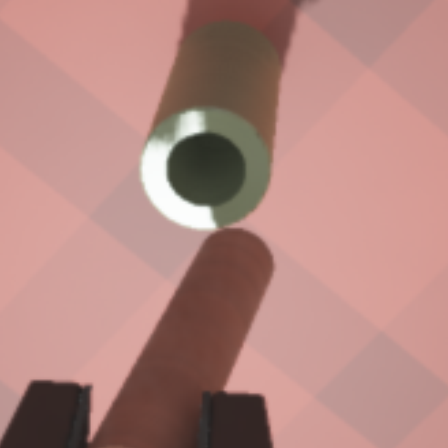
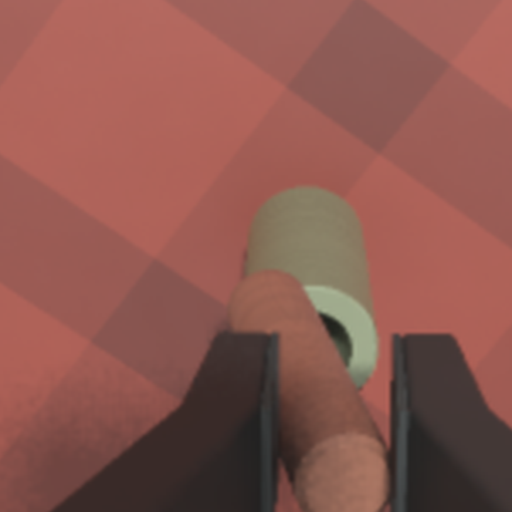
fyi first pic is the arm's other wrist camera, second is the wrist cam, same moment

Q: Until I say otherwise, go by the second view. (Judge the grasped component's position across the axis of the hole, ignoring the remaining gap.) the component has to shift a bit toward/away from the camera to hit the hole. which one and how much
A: away, 9 mm
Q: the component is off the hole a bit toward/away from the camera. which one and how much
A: toward, 9 mm
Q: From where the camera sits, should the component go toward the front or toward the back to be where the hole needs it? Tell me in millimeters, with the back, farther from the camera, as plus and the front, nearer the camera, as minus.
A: +9 mm
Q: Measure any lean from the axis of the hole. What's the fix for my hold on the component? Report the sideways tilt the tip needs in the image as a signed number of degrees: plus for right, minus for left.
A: 9°
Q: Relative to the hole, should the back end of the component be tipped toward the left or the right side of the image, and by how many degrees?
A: Toward the left side, 9 degrees
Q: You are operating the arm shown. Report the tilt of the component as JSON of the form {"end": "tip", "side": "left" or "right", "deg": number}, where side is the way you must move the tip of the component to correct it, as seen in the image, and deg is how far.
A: {"end": "tip", "side": "right", "deg": 9}
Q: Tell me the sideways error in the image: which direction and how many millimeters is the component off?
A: Left, 5 mm
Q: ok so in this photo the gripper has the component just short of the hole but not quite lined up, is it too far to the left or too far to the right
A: too far to the left
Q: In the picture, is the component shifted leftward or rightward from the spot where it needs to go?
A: It's shifted leftward.
